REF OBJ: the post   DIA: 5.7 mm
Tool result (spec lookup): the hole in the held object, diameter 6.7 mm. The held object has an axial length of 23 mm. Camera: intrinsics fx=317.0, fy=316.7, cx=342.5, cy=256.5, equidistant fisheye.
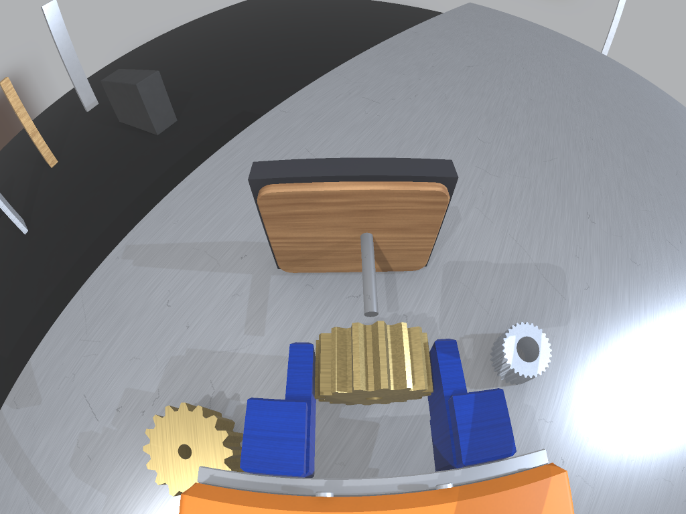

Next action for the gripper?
Move the held object 3.0 mm towards the camera. Then push it straight on.
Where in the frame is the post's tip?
(371, 314)
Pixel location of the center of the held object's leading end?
(371, 341)
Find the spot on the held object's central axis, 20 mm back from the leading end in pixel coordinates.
(373, 391)
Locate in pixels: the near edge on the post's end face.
(371, 311)
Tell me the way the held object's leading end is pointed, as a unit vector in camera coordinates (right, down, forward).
[-0.01, -0.83, 0.55]
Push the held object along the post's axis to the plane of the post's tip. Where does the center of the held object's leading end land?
(370, 317)
